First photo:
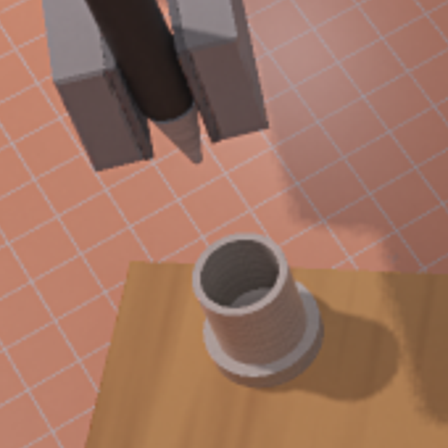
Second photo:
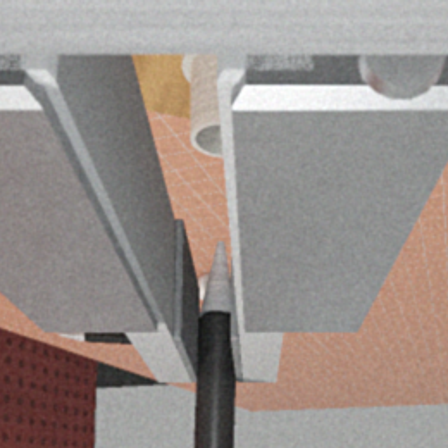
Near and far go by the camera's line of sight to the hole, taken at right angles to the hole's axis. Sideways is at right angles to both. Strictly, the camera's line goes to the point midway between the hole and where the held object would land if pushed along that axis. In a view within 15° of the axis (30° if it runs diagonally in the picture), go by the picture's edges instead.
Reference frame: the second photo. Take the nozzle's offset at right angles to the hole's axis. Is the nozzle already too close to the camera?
Yes
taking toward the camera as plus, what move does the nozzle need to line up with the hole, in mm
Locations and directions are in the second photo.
-5 mm
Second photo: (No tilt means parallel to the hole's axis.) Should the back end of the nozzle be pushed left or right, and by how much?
Right, 2°
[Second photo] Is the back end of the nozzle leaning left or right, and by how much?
Left, 2°
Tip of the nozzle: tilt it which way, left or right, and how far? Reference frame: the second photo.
2° to the left
